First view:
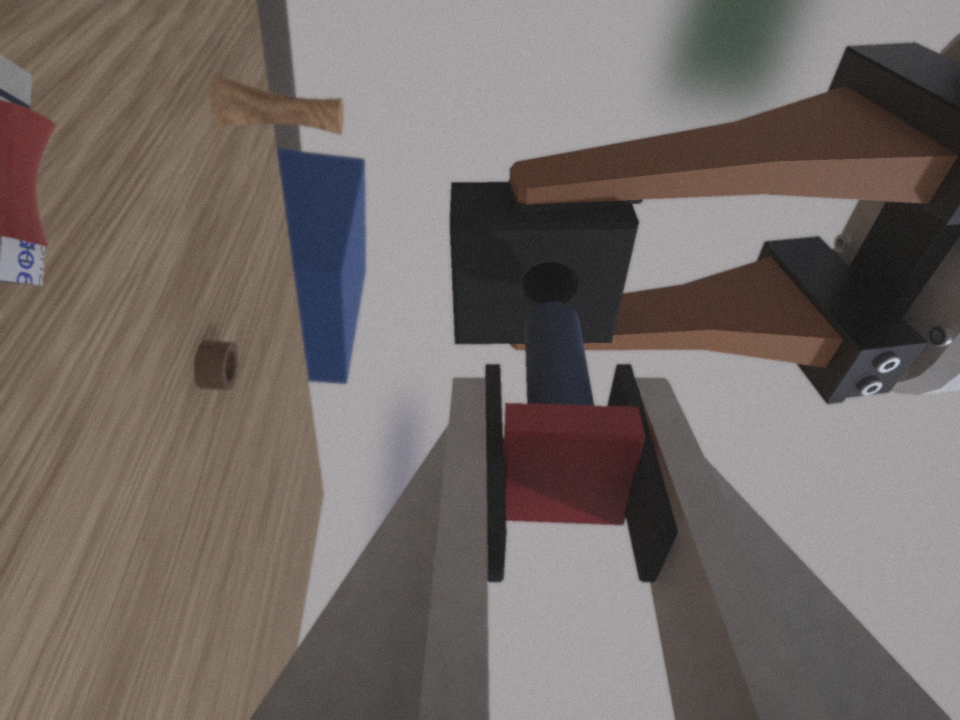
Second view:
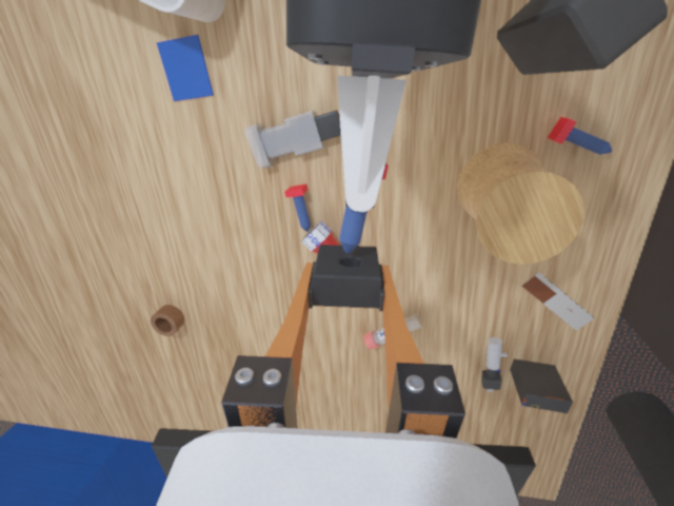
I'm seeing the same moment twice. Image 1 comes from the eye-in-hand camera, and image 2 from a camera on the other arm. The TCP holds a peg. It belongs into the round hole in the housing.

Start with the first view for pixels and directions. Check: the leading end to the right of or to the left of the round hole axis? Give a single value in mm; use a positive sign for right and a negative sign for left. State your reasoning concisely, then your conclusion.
Leading end at (550, 308), round hole at (548, 285)
Gap along the axis ≈ 4.8 mm
Pushed straight in, it lands at (547, 292)
Its miss has a component of 1.5 px left
Scale that way ≈ 5.04 px/mm
Offset = 1.5 / 5.04 = 0.3 mm
Answer: -0.3

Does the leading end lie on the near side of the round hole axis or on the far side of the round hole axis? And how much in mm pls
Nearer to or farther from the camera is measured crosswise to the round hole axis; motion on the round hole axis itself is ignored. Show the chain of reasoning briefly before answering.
The first view: leading end at (550, 308), round hole at (548, 285)
The second view: leading end at (347, 252), round hole at (350, 261)
Let g be the gap along the axis, d the offset away from the first view's camera, and s the offset to the right in the first view
s ≈ -0.3 mm
In the first view it looks 4.3 mm out along the axis: 0.63 g + 0.78 d = 4.3
In the second view it looks 4.2 mm out along the axis: 0.89 g - 0.1 d - 0.44 s = 4.2
Solving: g = 4.8 mm, d = 1.7 mm
Answer: 1.7 mm to the far side

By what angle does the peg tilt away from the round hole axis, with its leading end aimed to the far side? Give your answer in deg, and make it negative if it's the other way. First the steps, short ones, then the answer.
If it were straight, the peg would be seen about 41° from end-on
It's seen about 31° from end-on
Its back end leans 41 - 31 = 10° to the near side, so its leading end points to the far side
Answer: 10

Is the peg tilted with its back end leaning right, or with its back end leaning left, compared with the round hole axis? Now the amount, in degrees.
1° left
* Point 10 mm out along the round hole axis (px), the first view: (553, 319)
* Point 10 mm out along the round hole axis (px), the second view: (351, 242)
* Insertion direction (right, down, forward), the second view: [-0.02, 0.90, 0.43]
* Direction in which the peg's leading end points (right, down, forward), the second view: [-0.18, 0.91, 0.38]
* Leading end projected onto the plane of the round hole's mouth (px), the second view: (347, 261)

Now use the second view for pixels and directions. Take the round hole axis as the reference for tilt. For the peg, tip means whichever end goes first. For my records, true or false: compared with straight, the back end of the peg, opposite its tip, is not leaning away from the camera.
False

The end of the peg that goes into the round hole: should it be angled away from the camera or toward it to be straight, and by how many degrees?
Away from the camera, 4°
